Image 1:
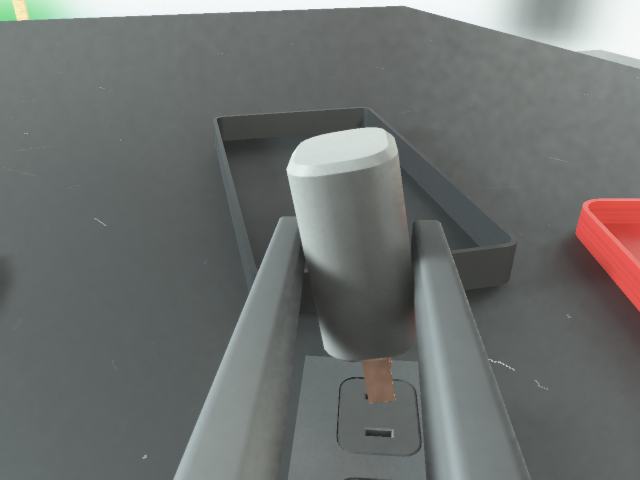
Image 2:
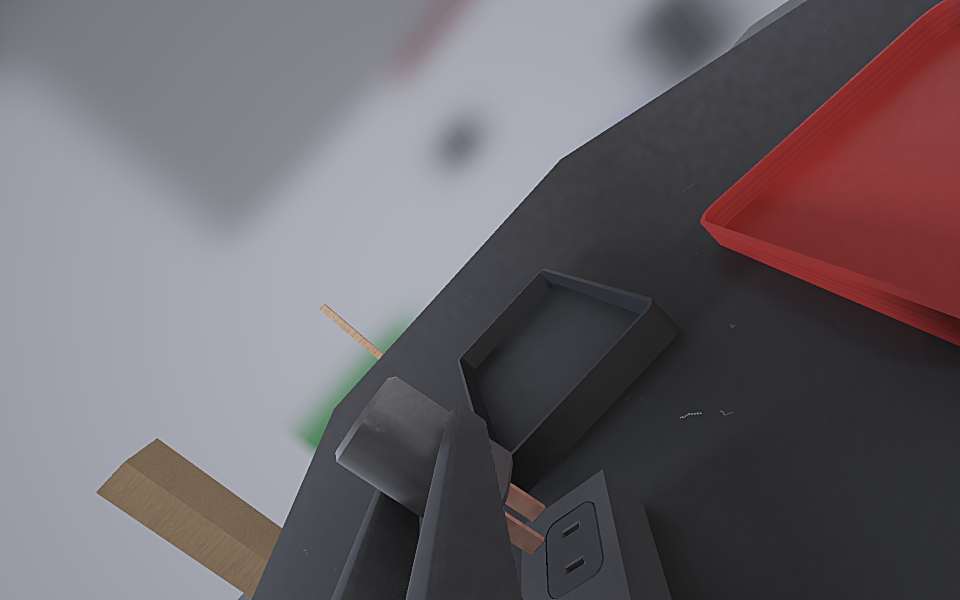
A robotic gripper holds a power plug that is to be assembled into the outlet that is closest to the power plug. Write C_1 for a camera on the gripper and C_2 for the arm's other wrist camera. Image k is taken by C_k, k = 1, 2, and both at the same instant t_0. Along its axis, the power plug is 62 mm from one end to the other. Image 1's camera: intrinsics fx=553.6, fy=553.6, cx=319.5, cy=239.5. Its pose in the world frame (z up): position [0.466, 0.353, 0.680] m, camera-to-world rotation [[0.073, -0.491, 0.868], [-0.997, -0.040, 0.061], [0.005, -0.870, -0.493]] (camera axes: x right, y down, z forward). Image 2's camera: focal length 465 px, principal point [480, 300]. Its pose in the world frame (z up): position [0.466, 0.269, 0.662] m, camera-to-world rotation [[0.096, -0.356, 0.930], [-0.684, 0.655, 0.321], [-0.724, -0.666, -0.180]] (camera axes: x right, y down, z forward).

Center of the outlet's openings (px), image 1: [378, 413]
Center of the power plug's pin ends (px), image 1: [381, 384]
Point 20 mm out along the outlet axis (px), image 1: [382, 356]
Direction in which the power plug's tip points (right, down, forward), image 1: [0.18, 0.90, 0.39]
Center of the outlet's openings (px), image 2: [572, 546]
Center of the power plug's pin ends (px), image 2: [539, 530]
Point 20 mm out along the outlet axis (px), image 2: [525, 508]
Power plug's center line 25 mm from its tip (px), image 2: [468, 483]
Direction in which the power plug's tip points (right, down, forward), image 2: [0.83, 0.56, 0.03]
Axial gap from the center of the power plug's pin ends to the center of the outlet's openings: 14.2 mm
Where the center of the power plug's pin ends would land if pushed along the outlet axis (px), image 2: [572, 557]
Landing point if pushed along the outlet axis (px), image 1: [377, 424]
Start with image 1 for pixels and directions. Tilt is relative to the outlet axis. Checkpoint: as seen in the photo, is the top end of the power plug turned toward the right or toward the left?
left
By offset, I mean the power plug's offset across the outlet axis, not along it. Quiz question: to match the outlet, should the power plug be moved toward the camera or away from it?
Away from it
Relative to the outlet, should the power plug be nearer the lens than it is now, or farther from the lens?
Farther
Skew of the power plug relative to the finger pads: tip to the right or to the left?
Right
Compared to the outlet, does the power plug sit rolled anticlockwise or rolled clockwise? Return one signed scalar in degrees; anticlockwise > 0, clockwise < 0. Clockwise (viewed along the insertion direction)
1
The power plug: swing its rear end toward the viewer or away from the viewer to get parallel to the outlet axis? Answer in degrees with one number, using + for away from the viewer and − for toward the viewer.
-4
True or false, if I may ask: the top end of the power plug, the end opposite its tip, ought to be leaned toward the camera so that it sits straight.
True
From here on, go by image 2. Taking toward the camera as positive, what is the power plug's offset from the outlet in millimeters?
2.9 mm
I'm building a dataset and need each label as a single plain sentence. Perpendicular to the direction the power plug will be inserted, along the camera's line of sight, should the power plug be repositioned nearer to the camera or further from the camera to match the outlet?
It should be repositioned further from the camera.
